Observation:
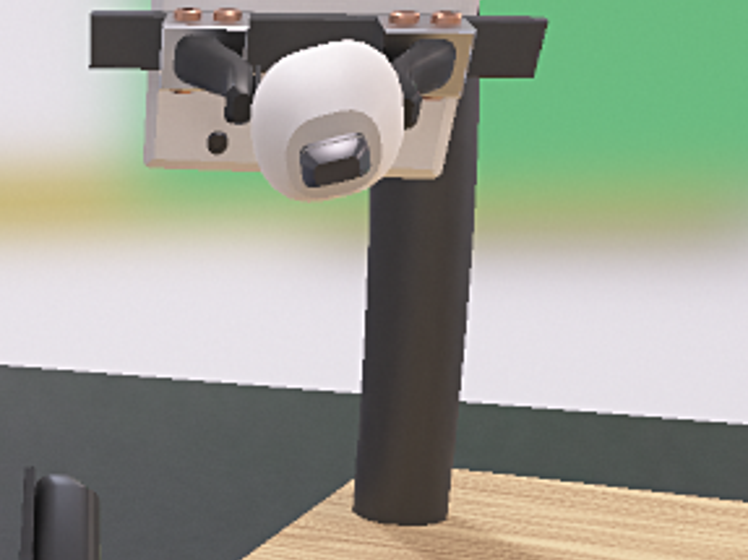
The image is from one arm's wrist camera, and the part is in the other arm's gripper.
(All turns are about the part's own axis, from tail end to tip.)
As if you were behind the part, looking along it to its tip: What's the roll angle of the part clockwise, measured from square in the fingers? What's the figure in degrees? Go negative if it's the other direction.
+16.1

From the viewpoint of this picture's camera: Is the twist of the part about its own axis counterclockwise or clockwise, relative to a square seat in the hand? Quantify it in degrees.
counterclockwise, 16.1°

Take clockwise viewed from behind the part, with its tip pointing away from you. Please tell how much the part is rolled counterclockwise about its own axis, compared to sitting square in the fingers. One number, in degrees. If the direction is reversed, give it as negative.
-16.1

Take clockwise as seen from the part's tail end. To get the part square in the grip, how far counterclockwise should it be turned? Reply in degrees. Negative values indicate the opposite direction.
+16.1
